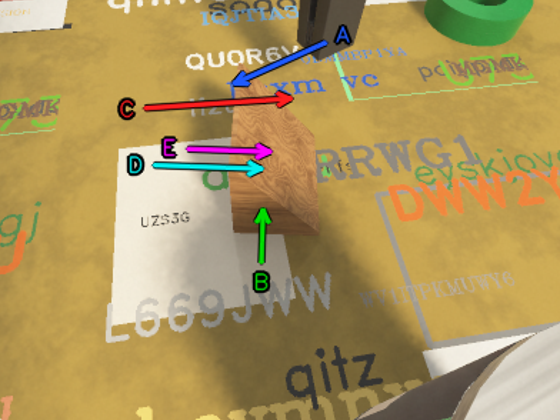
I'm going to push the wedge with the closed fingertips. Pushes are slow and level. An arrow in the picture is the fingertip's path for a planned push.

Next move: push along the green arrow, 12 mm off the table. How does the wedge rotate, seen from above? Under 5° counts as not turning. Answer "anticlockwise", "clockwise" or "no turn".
no turn
